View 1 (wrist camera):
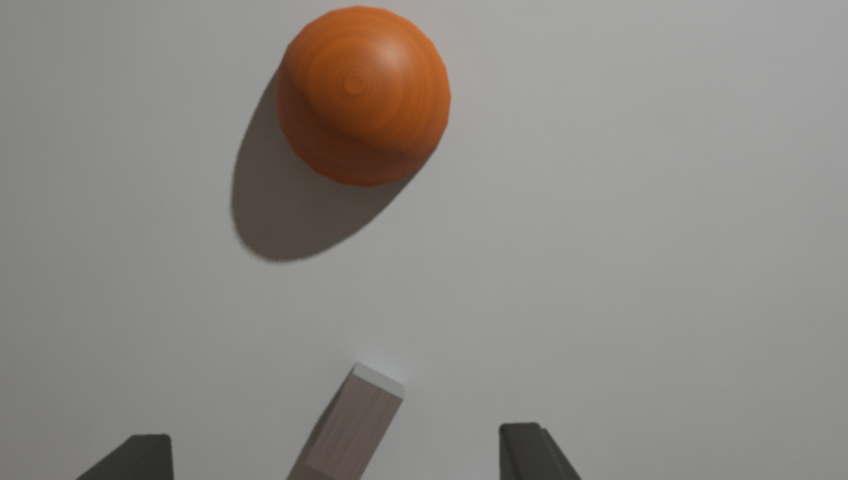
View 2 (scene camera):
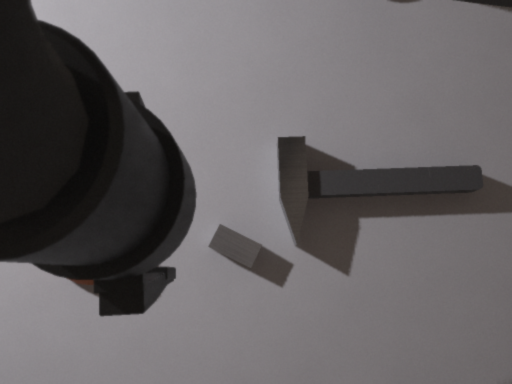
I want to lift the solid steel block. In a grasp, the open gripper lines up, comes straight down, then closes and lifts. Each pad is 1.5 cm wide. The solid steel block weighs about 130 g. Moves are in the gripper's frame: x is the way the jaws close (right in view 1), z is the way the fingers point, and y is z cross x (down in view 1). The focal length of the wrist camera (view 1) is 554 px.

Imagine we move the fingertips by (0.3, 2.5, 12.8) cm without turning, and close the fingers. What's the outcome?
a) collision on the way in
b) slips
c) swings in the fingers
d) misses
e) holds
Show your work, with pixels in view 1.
Open fingertips: (316, 375) and (463, 370)
Their height above the table: 0.8 cm
Way in: clear.
The fingers overlap it by 0.8 cm from their tips.
They meet a corner or a slope.
That's too steep for friction to hold.
Answer: b
